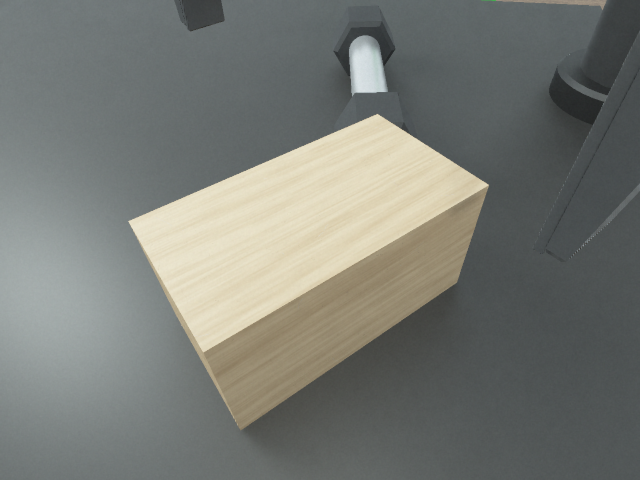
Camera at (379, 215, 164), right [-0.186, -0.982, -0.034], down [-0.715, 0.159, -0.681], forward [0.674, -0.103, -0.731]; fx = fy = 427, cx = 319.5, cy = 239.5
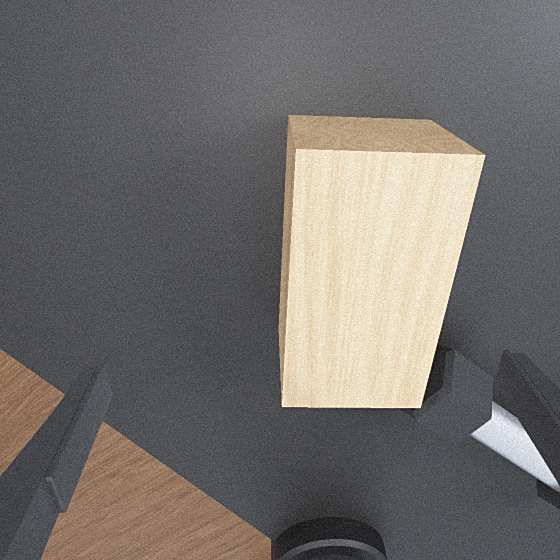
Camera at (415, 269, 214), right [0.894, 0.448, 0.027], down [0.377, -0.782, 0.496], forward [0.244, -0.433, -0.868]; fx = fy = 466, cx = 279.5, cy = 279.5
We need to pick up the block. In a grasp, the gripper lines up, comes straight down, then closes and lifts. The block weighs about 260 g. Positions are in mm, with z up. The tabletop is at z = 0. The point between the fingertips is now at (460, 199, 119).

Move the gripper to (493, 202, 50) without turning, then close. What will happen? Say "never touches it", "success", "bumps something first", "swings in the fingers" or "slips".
success
